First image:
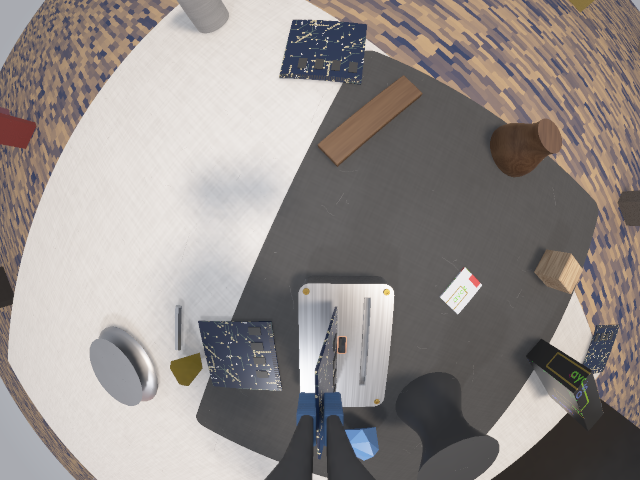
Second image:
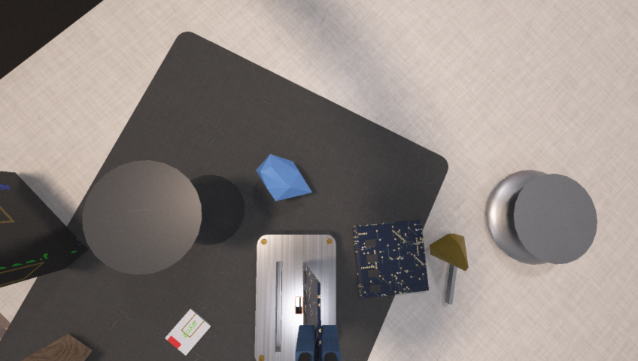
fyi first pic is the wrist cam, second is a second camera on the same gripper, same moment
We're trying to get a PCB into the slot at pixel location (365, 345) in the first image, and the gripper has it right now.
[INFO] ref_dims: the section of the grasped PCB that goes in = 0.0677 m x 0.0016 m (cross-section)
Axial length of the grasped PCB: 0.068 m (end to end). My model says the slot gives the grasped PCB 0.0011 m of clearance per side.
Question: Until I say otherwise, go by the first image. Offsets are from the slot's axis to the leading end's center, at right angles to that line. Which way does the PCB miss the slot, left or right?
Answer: left

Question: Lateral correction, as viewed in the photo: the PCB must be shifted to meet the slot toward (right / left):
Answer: Right

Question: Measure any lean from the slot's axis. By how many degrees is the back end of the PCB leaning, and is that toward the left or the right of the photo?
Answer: 7°, toward the left.

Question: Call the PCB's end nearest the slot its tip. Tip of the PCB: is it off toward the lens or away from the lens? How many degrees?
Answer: Toward the lens, 6°
